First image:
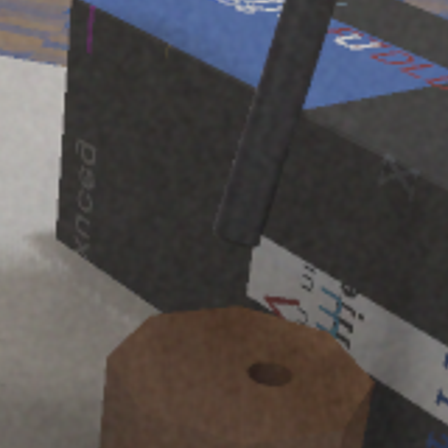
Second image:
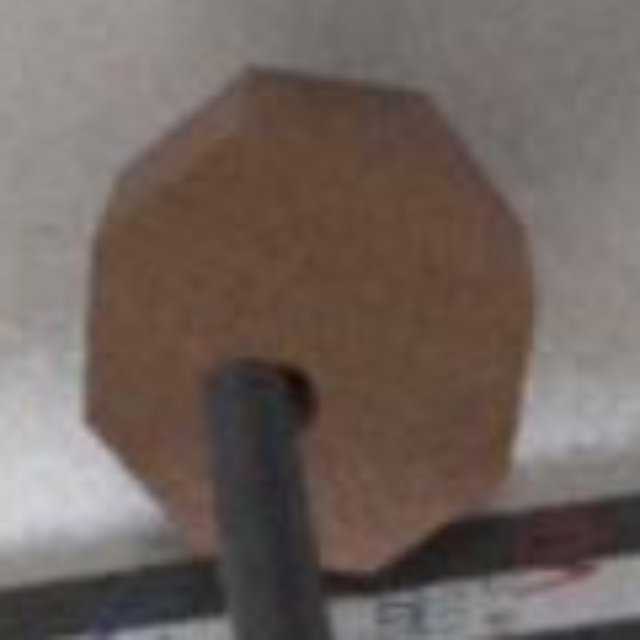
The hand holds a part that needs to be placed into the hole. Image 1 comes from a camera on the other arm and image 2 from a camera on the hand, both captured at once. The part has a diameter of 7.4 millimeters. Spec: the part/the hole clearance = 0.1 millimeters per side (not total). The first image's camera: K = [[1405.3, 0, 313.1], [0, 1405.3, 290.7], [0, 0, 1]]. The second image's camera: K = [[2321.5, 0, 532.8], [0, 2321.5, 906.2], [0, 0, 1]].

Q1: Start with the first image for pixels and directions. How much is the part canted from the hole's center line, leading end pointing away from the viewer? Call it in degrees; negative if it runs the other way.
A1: -18
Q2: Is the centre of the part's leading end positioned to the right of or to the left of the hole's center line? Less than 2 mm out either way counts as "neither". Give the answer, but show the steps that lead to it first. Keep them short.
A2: Leading end at (234, 242), hole at (270, 373)
Gap along the axis ≈ 26.3 mm
Pushed straight in, it lands at (215, 390)
Its miss has a component of 52.0 px to the left
Scale that way ≈ 6.2 px/mm
Offset = 52.0 / 6.2 = 8.4 mm
Final answer: Left
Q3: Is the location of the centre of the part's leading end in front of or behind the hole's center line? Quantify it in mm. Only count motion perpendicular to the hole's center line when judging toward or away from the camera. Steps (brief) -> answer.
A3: The first image: leading end at (234, 242), hole at (270, 373)
The second image: leading end at (241, 388), hole at (278, 401)
Let g be the gap along the axis, d the offset away from the first image's camera, and s the offset to the right in the first image
s ≈ -8.4 mm
In the first image it looks 18.8 mm out along the axis: 0.86 g + 0.51 d + 0.01 s = 18.8
In the second image it looks -3.1 mm across the axis (right is positive): 0.9 d - 0.44 s = -3.1
Solving: g = 26.4 mm, d = -7.6 mm
Final answer: In front, 7.6 mm
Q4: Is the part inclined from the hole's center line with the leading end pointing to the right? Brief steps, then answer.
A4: Leading end at (234, 242)
30 mm back along its center line: (295, 49)
If it were straight, that would be at (259, 51)
The difference has a component of 34.9 px to the right
At about 6.94 px/mm, that's 34.9 / 6.94 = 5.0 mm
Its back end leans asin(5.0 / 30) = 10° that way, so its leading end points to the left
Final answer: No
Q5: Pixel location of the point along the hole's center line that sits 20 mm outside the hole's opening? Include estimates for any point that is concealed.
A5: (286, 265)
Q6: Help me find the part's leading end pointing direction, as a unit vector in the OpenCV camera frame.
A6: [-0.31, 0.94, 0.15]
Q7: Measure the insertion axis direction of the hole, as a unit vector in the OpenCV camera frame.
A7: [-0.14, 0.88, 0.45]
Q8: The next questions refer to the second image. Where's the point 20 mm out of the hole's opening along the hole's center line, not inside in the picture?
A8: (266, 486)
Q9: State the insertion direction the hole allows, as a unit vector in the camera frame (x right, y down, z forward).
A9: [-0.04, -0.55, 0.84]
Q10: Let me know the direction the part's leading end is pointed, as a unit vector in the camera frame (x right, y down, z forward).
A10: [-0.18, -0.77, 0.61]
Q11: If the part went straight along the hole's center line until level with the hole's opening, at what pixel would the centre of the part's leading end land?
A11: (259, 284)
